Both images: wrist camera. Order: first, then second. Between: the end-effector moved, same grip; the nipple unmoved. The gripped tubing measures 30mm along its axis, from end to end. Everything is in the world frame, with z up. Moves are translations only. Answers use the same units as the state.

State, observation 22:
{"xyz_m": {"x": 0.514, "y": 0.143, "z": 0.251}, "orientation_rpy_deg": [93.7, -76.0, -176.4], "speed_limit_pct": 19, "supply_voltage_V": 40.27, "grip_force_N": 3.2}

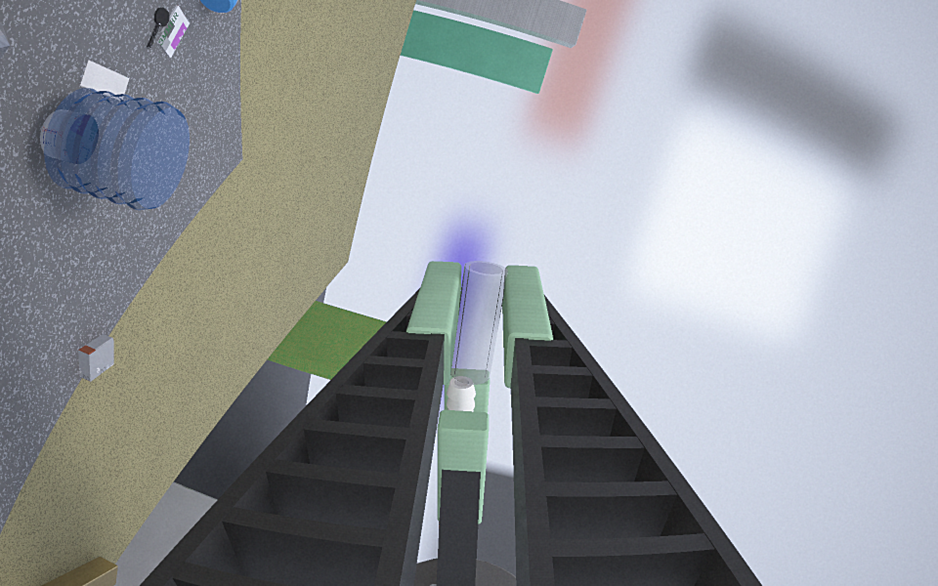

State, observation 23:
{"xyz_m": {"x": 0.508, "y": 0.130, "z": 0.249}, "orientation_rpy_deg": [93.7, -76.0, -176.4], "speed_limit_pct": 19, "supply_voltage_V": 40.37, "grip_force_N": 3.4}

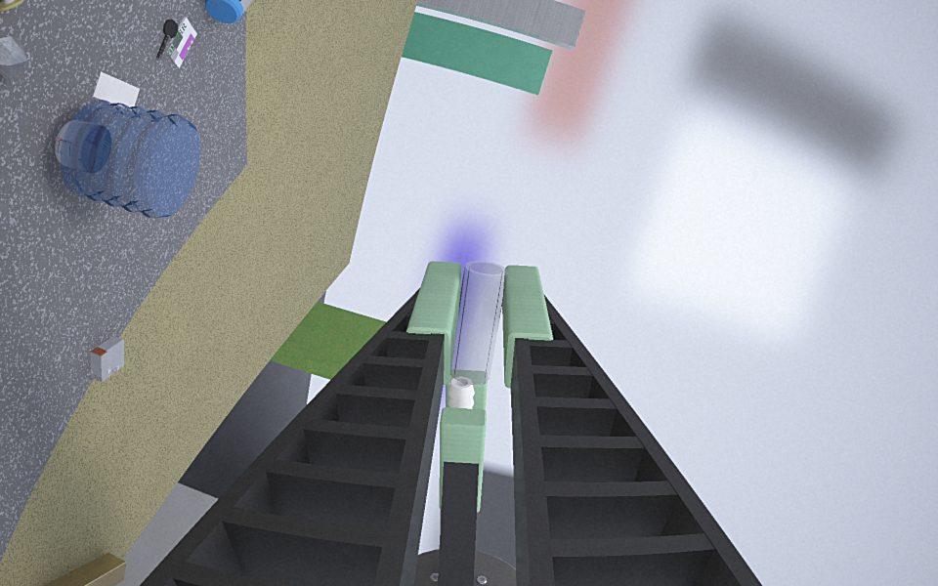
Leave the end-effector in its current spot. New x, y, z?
{"x": 0.508, "y": 0.130, "z": 0.249}

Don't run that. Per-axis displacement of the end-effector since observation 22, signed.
{"x": -0.006, "y": -0.013, "z": -0.002}

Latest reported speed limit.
19%
